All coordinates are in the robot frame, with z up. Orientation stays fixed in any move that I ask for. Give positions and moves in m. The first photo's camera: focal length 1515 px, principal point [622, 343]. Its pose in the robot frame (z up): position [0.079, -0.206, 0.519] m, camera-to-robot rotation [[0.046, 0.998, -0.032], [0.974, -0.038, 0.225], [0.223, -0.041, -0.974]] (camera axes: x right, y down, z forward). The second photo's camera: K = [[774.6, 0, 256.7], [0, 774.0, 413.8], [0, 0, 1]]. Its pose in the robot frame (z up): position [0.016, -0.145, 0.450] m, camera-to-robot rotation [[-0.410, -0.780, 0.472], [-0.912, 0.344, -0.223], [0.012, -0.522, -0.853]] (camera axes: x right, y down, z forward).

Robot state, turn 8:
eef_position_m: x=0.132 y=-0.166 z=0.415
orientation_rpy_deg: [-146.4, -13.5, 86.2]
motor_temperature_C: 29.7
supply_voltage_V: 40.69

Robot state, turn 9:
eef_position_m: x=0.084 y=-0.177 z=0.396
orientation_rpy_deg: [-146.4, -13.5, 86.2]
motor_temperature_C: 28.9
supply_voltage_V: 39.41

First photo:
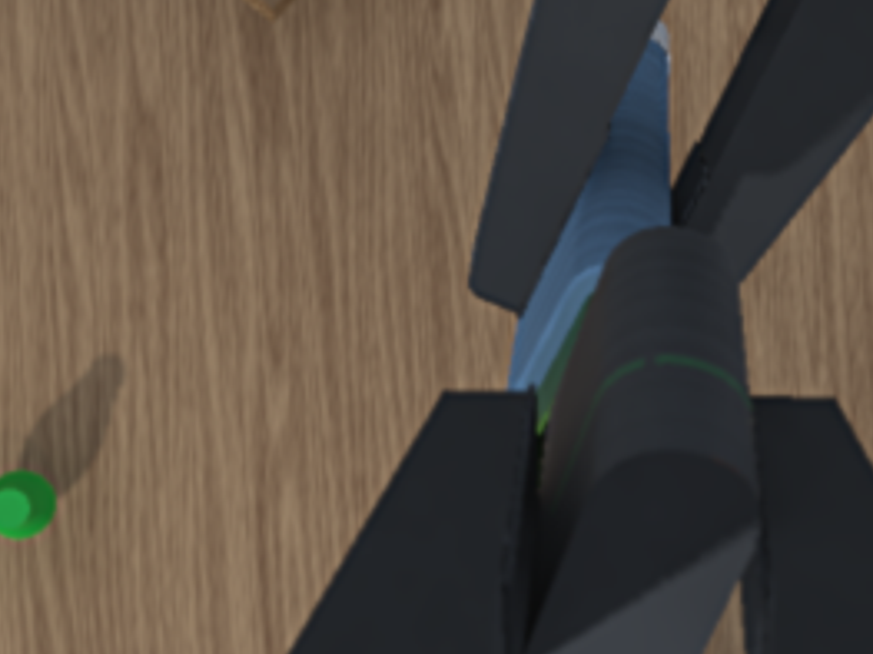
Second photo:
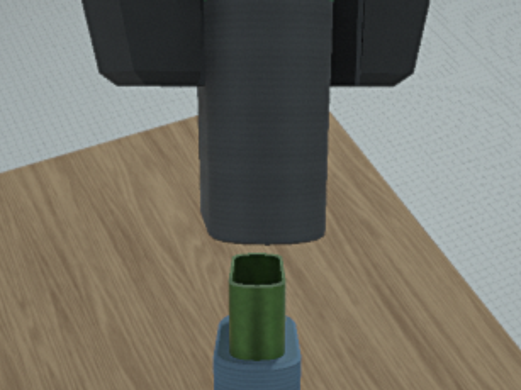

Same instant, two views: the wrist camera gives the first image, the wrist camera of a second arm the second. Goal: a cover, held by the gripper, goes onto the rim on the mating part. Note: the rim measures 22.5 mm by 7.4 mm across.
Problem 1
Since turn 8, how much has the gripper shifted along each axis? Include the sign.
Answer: x=-0.048 y=-0.011 z=-0.019
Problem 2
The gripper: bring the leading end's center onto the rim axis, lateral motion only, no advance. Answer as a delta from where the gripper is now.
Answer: x=0.010 y=-0.005 z=-0.008
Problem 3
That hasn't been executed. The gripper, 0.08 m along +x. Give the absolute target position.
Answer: x=0.164 y=-0.177 z=0.396
